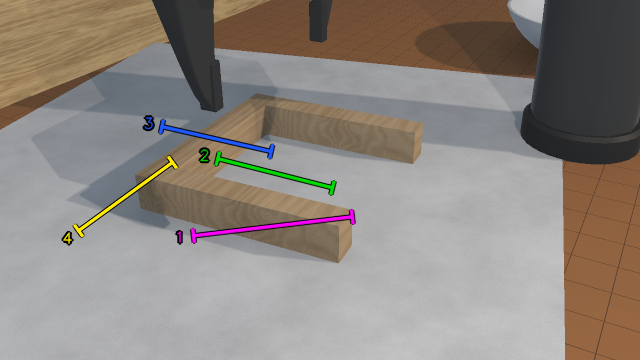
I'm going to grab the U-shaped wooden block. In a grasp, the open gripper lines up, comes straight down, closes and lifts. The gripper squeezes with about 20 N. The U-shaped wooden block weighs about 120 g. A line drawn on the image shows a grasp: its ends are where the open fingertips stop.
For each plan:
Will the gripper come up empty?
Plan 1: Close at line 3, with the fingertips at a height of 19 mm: No
